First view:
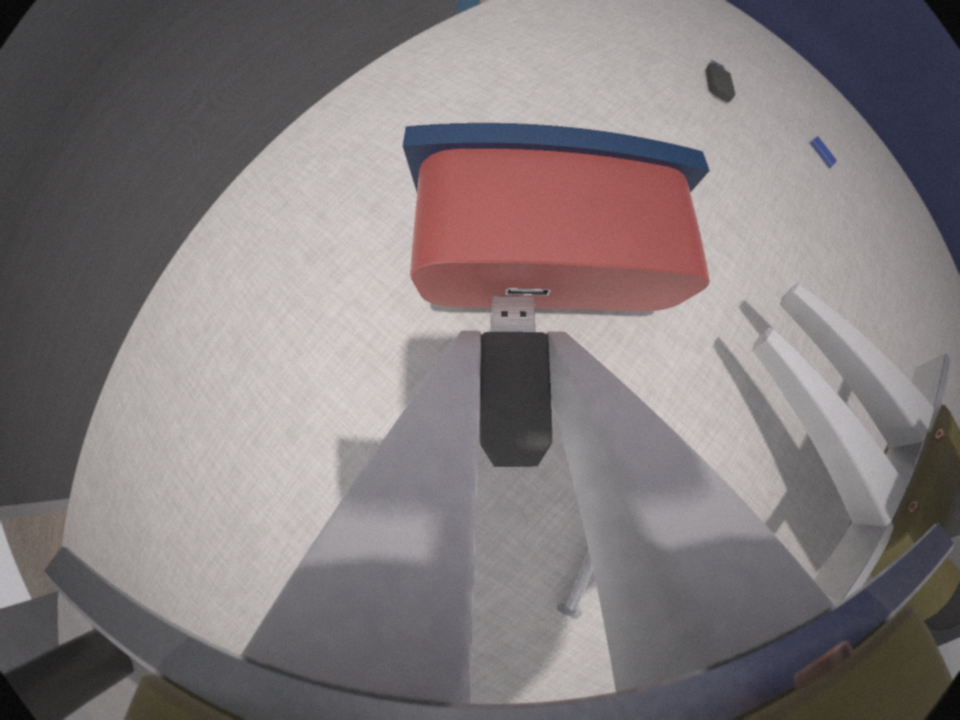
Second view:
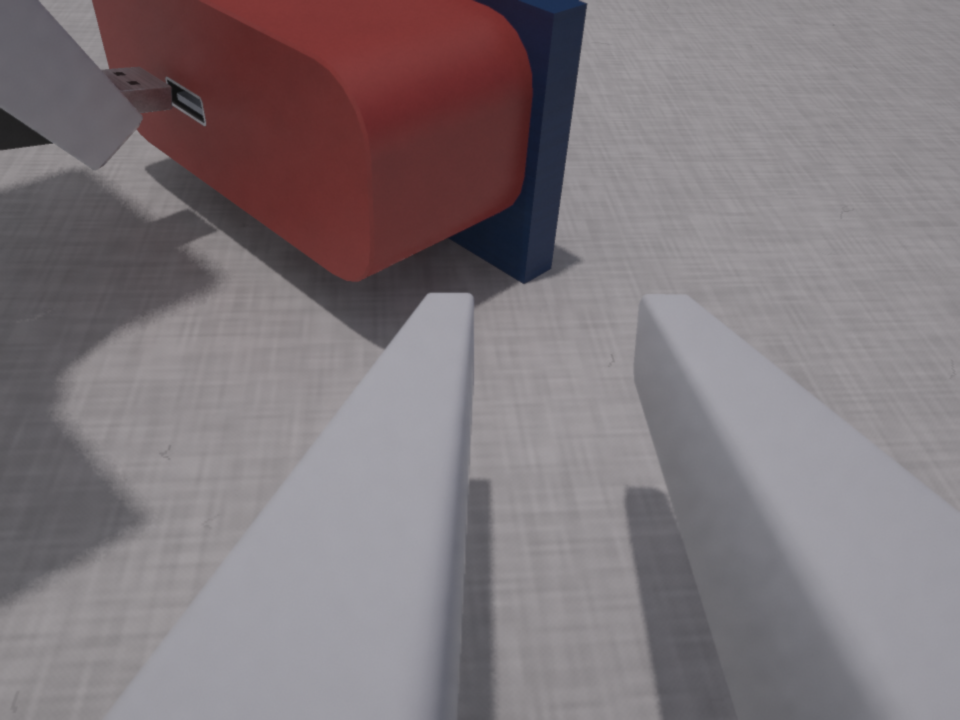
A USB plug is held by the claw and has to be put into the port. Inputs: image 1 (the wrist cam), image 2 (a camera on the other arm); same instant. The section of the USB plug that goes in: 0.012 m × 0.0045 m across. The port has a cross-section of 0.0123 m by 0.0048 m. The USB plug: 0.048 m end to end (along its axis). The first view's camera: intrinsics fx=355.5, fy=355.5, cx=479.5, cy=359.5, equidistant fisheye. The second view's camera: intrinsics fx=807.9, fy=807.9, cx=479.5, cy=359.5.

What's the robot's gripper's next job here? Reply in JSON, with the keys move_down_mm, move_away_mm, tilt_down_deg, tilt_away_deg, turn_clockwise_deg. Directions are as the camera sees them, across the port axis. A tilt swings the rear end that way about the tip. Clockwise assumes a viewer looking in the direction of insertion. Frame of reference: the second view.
{"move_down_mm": 3.7, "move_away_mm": -3.5, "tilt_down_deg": 9, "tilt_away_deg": 4, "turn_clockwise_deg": 0}
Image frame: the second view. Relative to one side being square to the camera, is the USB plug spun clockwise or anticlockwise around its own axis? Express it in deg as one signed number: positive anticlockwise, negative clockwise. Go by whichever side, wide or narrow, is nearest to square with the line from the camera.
-20
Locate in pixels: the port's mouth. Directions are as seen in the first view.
(527, 292)
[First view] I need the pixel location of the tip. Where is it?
(512, 299)
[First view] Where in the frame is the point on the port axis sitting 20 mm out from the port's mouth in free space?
(529, 357)
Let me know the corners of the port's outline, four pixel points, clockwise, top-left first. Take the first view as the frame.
(508, 289), (549, 290), (546, 295), (507, 294)
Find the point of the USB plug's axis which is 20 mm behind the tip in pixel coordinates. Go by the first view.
(514, 365)
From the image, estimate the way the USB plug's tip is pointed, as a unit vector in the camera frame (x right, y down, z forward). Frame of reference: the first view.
[0.01, -0.95, 0.30]
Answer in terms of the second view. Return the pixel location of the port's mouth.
(185, 101)
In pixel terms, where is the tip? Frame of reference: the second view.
(156, 87)
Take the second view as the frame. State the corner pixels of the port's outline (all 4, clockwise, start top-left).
(166, 78), (200, 99), (205, 123), (171, 102)
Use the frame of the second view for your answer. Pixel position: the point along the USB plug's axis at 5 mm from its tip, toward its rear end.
(131, 90)
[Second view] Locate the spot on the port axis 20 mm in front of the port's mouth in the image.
(83, 130)
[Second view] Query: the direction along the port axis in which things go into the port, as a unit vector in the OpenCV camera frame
[0.70, -0.44, 0.56]
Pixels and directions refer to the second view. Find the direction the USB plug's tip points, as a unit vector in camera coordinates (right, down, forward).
[0.68, -0.31, 0.66]
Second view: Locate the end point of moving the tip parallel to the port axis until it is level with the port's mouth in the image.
(171, 83)
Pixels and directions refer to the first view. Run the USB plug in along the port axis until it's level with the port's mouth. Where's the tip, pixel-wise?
(512, 289)
